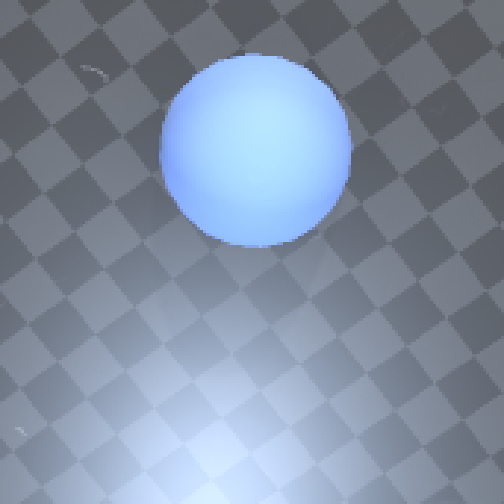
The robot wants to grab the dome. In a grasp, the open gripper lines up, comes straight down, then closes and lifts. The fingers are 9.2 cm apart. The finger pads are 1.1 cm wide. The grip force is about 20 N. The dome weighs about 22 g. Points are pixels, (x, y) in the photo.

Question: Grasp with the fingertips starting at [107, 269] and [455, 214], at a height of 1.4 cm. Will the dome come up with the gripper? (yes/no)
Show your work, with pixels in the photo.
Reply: Way in: clear.
The fingers overlap it by 0.6 cm from their tips.
They meet a corner or a slope.
That's too steep for friction to hold.
Answer: no
